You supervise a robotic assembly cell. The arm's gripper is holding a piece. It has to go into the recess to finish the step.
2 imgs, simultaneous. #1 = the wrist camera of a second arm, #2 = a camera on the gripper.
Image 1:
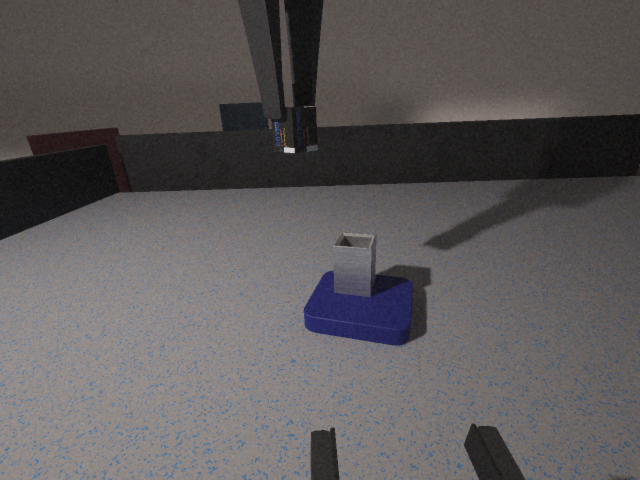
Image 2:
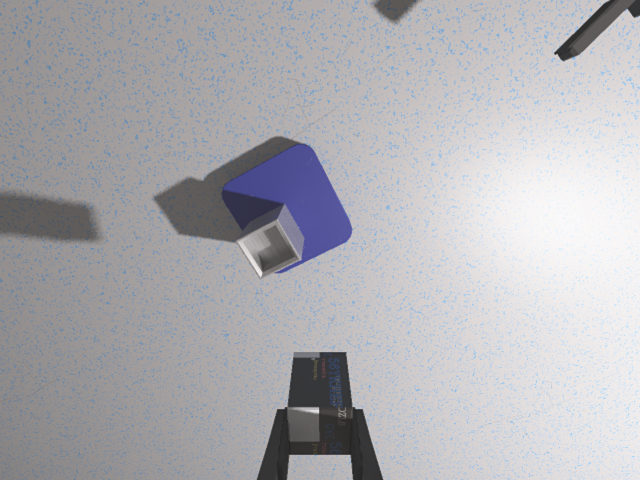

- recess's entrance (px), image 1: (355, 239)
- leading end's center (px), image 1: (295, 151)
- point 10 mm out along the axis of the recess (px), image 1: (355, 228)
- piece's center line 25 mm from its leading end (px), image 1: (293, 114)
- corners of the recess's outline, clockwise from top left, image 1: (344, 233), (372, 235), (368, 246), (337, 244)
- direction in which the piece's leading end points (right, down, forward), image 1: [0.04, 0.92, 0.39]
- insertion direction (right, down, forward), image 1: [0.04, 0.92, 0.39]
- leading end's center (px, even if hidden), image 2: (320, 372)
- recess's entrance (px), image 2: (268, 250)
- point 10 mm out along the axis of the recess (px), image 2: (265, 256)
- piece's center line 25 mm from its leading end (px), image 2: (320, 421)
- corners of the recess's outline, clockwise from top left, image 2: (242, 243), (275, 225), (294, 258), (261, 274)
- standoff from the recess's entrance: 73.5 mm
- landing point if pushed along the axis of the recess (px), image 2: (320, 292)
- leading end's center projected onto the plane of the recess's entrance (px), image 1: (302, 243)
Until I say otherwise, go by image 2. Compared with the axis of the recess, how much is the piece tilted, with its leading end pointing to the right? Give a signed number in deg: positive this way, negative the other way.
0
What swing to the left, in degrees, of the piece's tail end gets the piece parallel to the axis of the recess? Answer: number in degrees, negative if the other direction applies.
0
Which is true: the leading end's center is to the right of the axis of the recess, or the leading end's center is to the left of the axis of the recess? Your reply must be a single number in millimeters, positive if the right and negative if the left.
37.7
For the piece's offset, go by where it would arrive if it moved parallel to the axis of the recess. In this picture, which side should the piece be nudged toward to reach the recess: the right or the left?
It should be nudged toward the left.
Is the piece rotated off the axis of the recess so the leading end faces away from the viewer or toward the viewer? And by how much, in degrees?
0°
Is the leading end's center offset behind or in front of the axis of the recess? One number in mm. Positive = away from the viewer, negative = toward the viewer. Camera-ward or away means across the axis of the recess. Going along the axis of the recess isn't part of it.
23.2
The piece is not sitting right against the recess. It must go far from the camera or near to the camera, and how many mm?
Near to the camera, by 23.2 mm.
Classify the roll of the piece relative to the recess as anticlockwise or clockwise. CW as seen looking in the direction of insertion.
clockwise
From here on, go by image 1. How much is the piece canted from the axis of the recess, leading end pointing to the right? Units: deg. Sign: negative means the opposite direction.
0
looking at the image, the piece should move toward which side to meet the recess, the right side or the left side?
the right side
